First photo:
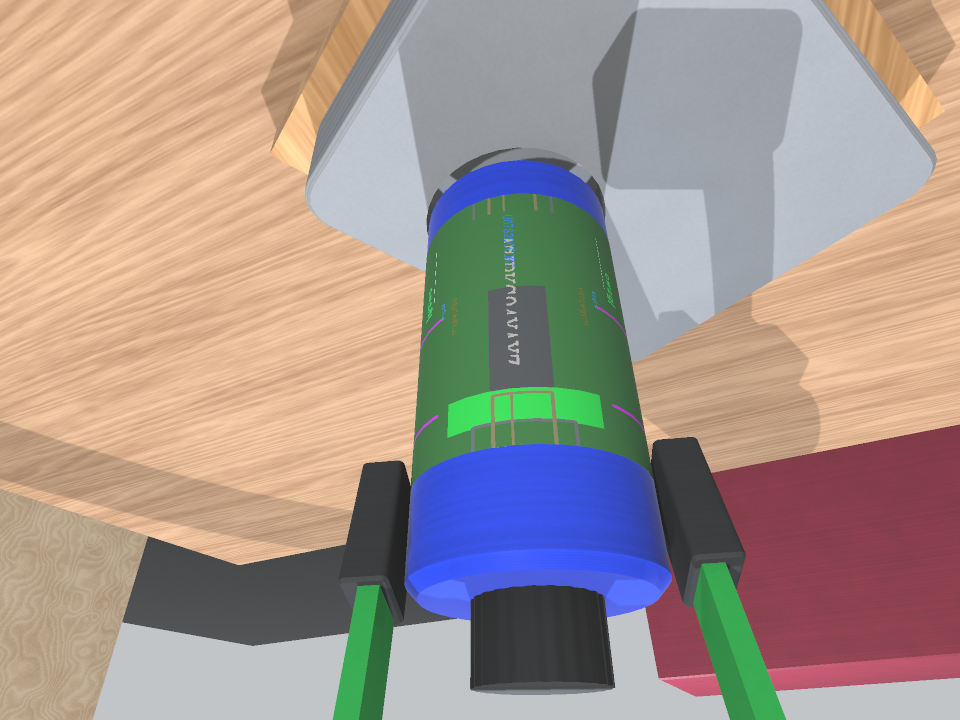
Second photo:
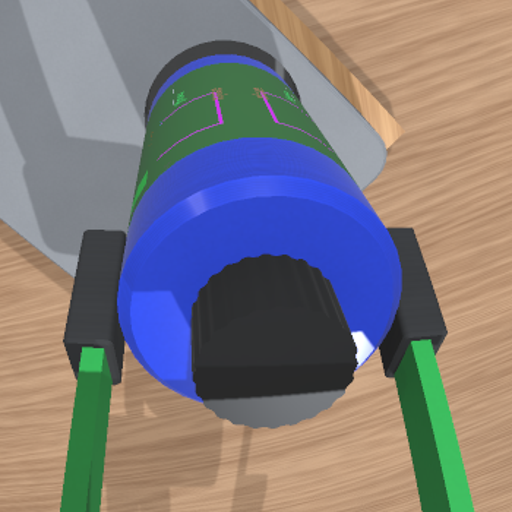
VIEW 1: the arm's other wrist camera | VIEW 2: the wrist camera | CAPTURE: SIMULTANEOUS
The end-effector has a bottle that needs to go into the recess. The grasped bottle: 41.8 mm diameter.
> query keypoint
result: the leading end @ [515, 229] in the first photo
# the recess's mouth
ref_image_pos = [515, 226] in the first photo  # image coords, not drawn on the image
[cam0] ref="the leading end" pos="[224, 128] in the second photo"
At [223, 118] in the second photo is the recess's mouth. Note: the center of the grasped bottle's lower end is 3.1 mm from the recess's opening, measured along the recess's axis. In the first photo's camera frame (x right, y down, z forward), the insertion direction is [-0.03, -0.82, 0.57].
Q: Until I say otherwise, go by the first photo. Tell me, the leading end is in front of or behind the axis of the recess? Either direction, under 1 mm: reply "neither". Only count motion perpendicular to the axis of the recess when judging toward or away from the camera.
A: in front
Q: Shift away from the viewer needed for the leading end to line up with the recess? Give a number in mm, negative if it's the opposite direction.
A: 2
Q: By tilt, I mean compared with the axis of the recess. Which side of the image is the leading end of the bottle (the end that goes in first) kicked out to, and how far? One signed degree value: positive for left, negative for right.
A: -2°
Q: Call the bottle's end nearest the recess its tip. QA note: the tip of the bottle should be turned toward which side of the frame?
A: Left
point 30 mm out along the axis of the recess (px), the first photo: [525, 320]
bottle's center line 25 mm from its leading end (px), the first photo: [520, 308]
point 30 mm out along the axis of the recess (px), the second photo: [228, 158]
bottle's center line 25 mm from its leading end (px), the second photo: [231, 161]
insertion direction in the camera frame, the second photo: [0.00, -0.34, 0.94]
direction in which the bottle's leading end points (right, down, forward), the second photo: [-0.03, -0.33, 0.94]
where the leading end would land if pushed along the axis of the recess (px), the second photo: [223, 124]
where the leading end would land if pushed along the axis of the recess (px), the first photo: [514, 220]
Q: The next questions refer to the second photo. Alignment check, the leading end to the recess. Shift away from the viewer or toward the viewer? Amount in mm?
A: 2 mm toward
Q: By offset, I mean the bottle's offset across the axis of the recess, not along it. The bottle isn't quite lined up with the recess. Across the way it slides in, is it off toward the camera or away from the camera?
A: away
